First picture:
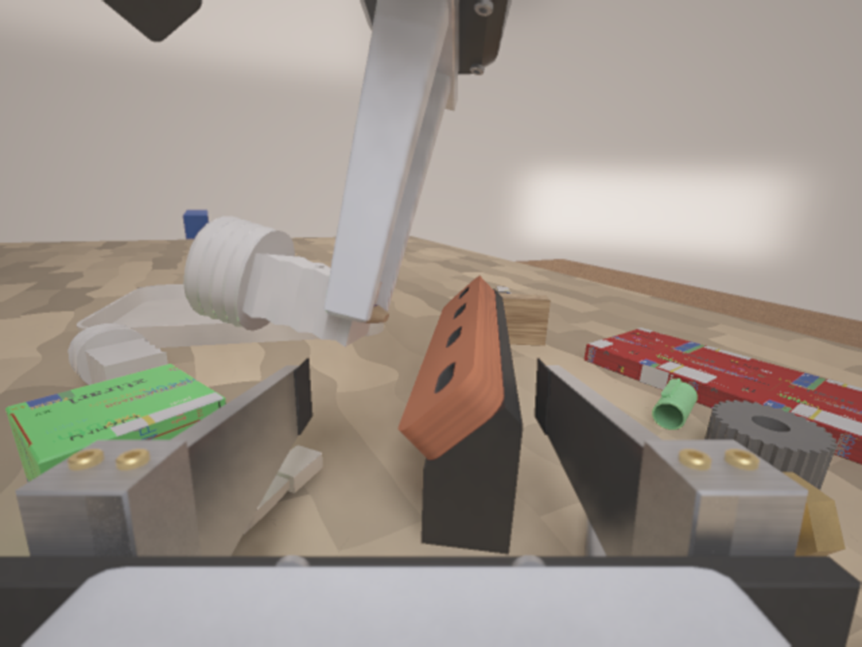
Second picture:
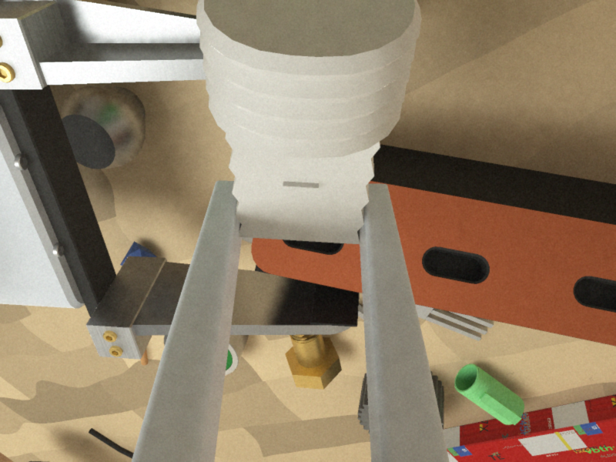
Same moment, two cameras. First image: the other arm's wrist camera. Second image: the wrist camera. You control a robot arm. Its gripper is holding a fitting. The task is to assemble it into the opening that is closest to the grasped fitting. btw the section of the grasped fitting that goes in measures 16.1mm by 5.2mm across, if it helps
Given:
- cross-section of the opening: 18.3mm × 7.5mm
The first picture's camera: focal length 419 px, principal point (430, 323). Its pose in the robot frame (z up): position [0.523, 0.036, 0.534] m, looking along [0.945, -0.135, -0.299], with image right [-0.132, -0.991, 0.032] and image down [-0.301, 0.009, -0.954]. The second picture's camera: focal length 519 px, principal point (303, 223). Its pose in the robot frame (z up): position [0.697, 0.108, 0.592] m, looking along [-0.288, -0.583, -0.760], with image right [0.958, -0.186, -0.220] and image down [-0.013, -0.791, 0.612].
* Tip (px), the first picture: (386, 318)
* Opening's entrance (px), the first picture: (445, 377)
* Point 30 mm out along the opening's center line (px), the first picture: (384, 314)
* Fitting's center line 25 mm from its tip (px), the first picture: (316, 296)
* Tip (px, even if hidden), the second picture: (300, 224)
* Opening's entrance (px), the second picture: (312, 236)
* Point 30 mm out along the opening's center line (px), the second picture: (301, 225)
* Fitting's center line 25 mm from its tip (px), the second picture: (303, 155)
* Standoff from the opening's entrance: 28.8 mm
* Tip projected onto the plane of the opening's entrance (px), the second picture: (311, 236)
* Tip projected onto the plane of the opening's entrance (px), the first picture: (444, 377)
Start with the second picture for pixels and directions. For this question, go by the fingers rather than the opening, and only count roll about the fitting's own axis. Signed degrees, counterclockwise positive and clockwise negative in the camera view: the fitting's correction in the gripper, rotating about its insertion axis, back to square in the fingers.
2°
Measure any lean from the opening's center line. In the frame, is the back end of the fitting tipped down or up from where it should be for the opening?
up
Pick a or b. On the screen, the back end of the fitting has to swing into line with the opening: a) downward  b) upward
a
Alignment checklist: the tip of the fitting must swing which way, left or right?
right
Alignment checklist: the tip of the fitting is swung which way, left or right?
left
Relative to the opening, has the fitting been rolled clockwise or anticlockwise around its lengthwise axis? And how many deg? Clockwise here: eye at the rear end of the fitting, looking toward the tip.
10° anticlockwise
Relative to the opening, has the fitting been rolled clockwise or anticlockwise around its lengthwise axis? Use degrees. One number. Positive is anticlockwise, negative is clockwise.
10
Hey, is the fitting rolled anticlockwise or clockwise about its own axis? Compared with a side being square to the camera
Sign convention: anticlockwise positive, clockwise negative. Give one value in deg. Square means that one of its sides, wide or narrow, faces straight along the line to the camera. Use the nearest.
-1
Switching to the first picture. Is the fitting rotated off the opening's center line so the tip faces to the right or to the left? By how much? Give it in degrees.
28° right
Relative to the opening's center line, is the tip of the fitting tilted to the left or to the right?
Right
